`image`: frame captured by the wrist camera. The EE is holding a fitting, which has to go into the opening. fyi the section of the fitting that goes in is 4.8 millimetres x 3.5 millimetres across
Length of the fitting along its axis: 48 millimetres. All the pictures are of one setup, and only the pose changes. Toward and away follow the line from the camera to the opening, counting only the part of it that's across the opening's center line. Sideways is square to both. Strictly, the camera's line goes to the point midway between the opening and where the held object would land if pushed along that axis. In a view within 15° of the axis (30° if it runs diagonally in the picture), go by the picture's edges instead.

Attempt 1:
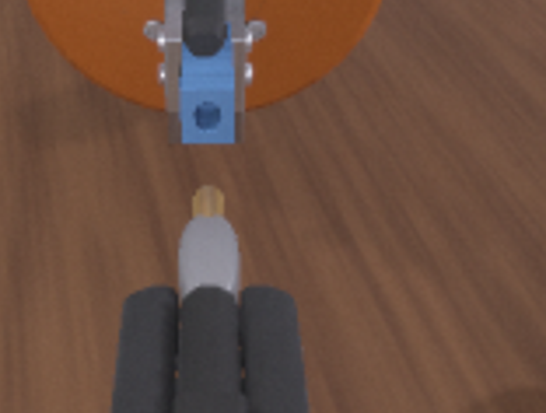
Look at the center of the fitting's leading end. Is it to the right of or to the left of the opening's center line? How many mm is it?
0.0 mm
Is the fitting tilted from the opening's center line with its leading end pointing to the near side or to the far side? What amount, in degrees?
0°
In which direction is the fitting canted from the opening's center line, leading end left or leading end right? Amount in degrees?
0°
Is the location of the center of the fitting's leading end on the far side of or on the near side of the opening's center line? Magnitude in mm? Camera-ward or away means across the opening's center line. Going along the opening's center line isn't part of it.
0.0 mm
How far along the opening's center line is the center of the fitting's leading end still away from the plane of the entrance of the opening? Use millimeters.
20.9 mm

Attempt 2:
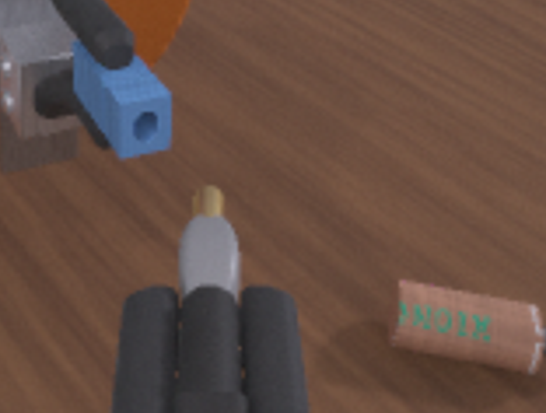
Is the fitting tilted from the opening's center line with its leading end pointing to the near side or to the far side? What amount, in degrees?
13° to the far side
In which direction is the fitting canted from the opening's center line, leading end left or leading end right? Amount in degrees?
21° right
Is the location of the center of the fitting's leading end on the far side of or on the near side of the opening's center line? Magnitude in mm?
1.0 mm to the near side
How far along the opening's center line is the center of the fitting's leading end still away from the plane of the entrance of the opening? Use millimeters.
22.0 mm

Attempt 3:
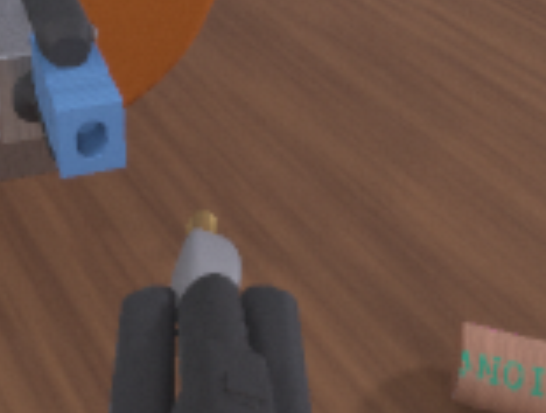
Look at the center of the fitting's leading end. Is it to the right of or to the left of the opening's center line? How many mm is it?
7.9 mm right
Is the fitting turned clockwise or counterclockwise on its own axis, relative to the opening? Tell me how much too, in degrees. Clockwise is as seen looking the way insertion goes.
23° clockwise
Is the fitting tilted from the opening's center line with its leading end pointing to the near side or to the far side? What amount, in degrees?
17° to the far side
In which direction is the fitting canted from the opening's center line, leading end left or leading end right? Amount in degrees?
10° right
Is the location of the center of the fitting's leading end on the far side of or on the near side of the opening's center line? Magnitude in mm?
19.0 mm to the far side
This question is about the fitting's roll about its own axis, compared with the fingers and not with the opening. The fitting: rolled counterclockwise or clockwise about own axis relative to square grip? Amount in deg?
21° clockwise
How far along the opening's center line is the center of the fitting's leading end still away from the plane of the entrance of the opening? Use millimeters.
0.8 mm
